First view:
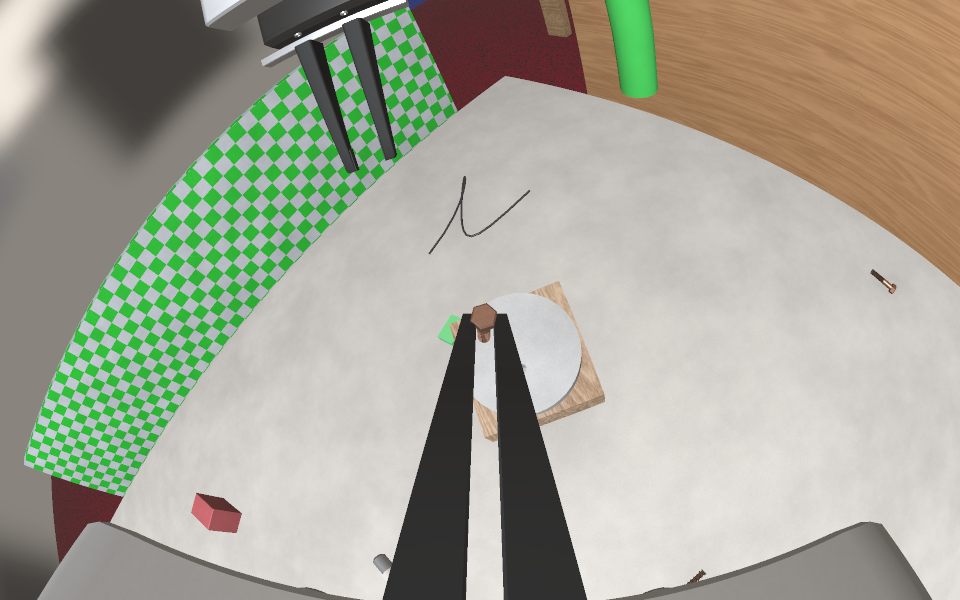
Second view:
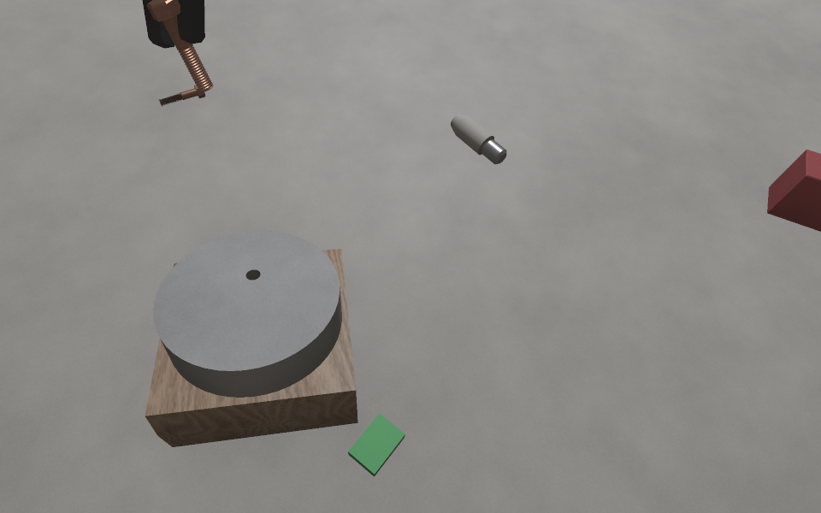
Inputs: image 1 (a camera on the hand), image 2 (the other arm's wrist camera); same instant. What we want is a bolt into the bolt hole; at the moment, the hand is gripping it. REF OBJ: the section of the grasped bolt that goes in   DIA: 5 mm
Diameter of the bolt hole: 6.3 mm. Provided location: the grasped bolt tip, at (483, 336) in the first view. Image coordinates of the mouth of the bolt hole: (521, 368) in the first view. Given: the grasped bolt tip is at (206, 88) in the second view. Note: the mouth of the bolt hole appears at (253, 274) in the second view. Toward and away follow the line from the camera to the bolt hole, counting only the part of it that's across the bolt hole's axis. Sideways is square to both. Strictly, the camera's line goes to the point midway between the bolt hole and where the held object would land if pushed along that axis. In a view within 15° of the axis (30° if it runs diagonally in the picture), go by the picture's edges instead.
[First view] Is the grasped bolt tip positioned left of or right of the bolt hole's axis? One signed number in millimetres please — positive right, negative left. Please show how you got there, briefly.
Tip at (483, 336), bolt hole at (521, 368)
Gap along the axis ≈ 90.5 mm
Pushed straight in, it lands at (521, 369)
Its miss has a component of 0.3 px left
Scale that way ≈ 1.63 px/mm
Offset = 0.3 / 1.63 = 0.2 mm
Final answer: -0.2
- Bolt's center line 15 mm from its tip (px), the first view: (483, 326)
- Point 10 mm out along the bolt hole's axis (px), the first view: (518, 366)
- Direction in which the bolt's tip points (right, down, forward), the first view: [0.00, 0.31, 0.95]
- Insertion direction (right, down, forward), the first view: [0.25, 0.29, 0.93]
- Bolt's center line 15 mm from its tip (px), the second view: (183, 43)
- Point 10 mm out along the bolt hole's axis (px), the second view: (249, 259)
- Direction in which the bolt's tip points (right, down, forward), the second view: [0.21, 0.70, 0.69]
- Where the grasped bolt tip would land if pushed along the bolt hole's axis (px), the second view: (253, 274)
